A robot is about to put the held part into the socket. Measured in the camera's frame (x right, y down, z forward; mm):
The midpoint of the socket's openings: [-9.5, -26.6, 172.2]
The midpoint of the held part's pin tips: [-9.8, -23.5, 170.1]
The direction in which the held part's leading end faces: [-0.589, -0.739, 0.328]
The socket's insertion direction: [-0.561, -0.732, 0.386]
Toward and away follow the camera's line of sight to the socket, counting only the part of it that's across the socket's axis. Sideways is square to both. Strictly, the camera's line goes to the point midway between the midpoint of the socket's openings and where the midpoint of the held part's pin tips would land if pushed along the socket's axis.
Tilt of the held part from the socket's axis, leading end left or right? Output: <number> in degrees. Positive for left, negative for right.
+1
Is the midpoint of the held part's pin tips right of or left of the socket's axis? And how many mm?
2 mm left
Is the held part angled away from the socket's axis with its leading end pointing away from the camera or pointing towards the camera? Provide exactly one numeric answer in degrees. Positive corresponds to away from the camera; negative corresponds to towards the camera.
-4
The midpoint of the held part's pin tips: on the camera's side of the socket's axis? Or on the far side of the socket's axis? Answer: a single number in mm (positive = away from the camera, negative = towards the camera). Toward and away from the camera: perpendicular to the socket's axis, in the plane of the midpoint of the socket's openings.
-1
